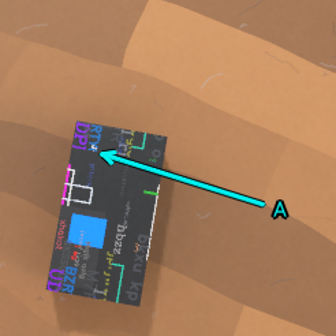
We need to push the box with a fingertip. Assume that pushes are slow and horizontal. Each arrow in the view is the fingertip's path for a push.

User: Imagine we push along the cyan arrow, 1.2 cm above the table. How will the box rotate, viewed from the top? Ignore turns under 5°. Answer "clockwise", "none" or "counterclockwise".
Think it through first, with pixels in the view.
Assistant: The push goes from (263, 204) to (102, 154).
In the view, it goes mostly left.
The center of mass is at (106, 211).
The push's line passes above the center of mass.
Pushing left, above the center of mass, turns it counterclockwise.
Answer: counterclockwise
